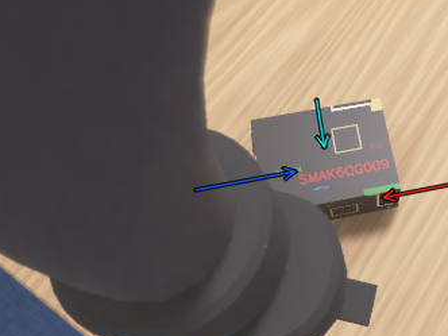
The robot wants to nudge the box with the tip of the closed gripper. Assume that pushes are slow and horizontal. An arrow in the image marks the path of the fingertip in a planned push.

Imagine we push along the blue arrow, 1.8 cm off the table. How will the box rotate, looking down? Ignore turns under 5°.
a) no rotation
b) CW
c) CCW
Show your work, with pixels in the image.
The push goes from (195, 189) to (295, 171).
In the image, it goes mostly right.
The center of mass is at (325, 164).
The push's line passes through the center of mass.
Pushing right, through the center of mass, slides it with almost no turn.
Answer: a
